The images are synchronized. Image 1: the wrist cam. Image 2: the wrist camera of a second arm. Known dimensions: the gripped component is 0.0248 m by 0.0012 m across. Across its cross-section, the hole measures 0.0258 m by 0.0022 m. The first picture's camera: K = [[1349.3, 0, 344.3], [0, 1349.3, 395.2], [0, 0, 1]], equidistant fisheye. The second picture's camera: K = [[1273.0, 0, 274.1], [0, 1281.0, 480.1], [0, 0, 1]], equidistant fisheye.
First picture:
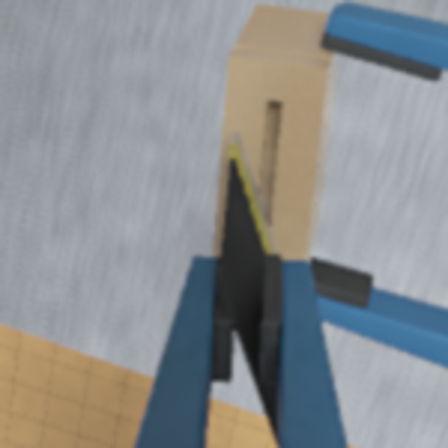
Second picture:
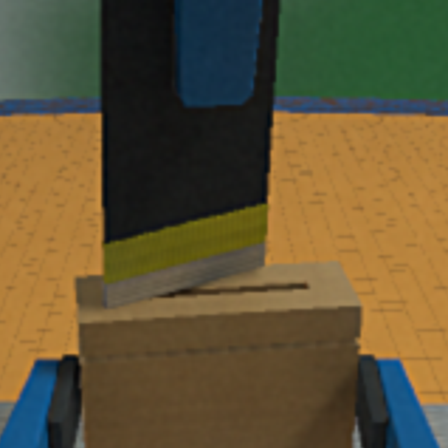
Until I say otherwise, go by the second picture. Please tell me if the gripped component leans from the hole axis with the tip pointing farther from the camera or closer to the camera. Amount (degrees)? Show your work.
If it were straight, the gripped component would be seen about 65° from end-on
It's seen about 58° from end-on
Its back end leans 65 - 58 = 7° closer to the camera, so its tip points farther from the camera
Answer: 7° farther
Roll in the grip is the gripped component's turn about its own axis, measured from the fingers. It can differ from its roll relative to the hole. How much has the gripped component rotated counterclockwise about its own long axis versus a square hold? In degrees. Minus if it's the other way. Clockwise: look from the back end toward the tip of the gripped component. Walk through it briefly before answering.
Across its tip, its midline runs from [105, 308] to [262, 264]
Square in the fingers, that would run from [97, 292] to [273, 278]
So it's rolled about 19° counterclockwise
Answer: 19
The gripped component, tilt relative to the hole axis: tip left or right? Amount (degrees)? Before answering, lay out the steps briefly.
Tip at [186, 285]
20 mm back along its center line: [189, 154]
If it were straight, that would be at [185, 147]
The difference has a component of 3.9 px right
At about 7.67 px/mm, that's 3.9 / 7.67 = 0.5 mm
Its back end leans asin(0.5 / 20) = 1° that way, so its tip points left
Answer: 1° left
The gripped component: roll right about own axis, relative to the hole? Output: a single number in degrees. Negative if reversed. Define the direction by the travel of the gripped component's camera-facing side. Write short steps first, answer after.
Across its tip, its midline runs from [105, 308] to [262, 264]
Matched to the hole, that would run from [96, 290] to [274, 281]
So it's rolled about 22° right
Answer: 22
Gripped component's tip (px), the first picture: [258, 204]
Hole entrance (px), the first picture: [266, 181]
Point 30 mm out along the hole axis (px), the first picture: [237, 269]
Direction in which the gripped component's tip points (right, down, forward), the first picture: [-0.04, -0.53, 0.85]
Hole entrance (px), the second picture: [215, 290]
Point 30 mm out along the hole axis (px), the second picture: [216, 79]
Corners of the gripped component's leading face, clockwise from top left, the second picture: [103, 306], [260, 262], [264, 266], [107, 310]
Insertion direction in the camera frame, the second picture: [-0.03, 0.83, 0.56]
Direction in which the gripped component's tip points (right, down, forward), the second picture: [-0.06, 0.76, 0.65]
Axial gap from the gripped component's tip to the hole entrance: 0.6 mm
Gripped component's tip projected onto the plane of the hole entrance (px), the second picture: [186, 289]
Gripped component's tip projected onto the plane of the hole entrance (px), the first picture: [258, 203]
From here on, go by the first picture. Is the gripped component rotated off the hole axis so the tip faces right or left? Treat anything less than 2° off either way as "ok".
Left
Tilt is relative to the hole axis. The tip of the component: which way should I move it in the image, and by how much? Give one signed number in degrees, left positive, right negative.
-6°
